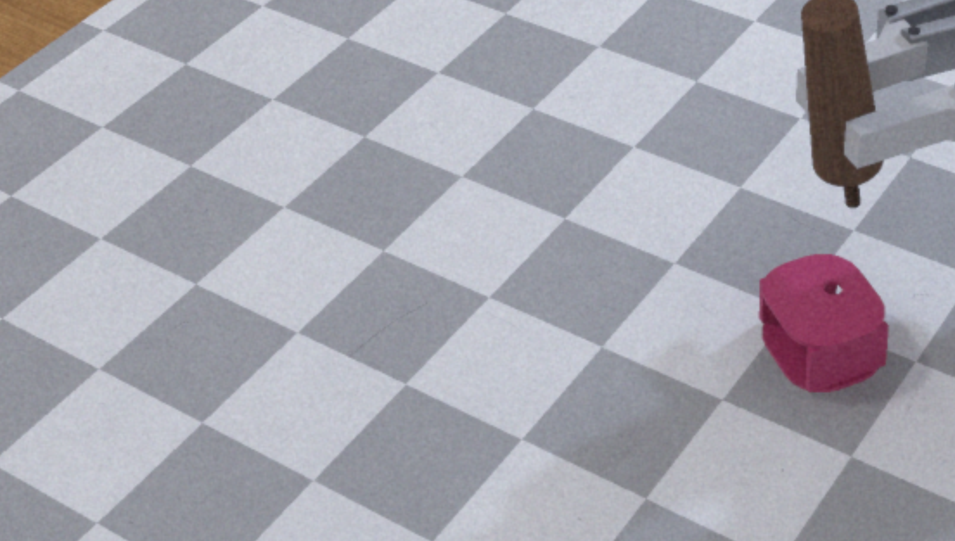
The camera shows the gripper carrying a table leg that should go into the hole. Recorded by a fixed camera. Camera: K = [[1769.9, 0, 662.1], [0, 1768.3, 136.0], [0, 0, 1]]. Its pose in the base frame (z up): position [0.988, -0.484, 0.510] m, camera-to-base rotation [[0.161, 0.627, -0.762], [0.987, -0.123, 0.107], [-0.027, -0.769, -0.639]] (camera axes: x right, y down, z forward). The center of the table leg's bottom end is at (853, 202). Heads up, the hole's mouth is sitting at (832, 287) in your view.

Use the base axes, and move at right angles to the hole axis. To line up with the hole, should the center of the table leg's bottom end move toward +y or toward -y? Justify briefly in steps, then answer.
Move to the right ≈ -6.0 mm, along [0.27, 0.96, 0.00]
Move away from the viewer ≈ -1.9 mm, along [-0.96, 0.27, 0.00]
y: -6.0 × 0.96 + -1.9 × 0.27 = -6.3 mm
Answer: -y
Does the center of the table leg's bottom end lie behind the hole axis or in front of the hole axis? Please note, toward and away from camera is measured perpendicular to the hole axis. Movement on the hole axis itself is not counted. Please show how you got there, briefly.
Tip at (853, 202), hole at (832, 287)
Gap along the axis ≈ 42.4 mm
Pushed straight in, it lands at (848, 284)
Its miss has a component of 3.5 px away from the viewer
Scale that way ≈ 1.81 px/mm
Offset = 3.5 / 1.81 = 1.9 mm
Answer: Behind
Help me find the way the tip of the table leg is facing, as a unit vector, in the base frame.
[-0.10, 0.15, -0.98]
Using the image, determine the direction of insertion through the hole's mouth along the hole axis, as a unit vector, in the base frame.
[0.00, 0.00, -1.00]
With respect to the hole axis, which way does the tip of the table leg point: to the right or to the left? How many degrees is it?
Right, 7°
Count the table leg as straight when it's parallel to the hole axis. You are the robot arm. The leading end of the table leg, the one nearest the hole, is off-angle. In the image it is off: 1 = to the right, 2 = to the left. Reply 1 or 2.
1
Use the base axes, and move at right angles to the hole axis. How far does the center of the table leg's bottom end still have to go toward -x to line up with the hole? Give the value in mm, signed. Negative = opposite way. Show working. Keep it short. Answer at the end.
Move to the right ≈ -6.0 mm, along [0.27, 0.96, 0.00]
Move away from the viewer ≈ -1.9 mm, along [-0.96, 0.27, 0.00]
x: -6.0 × 0.27 + -1.9 × -0.96 = 0.2 mm
Answer: -0.2
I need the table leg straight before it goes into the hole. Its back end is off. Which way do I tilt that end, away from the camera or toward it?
Away from the camera.
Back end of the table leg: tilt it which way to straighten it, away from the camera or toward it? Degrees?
Away from the camera, 8°
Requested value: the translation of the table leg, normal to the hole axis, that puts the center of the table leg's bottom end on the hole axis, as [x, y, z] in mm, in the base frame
[0.2, -6.3, 0.0]
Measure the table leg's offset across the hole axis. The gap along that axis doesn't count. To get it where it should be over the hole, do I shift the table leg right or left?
left
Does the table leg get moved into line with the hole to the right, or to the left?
left
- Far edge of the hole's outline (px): (833, 280)
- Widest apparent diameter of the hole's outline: 18 px
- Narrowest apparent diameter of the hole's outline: 13 px
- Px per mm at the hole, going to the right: 2.6
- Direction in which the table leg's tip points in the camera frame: [0.16, 0.68, 0.72]
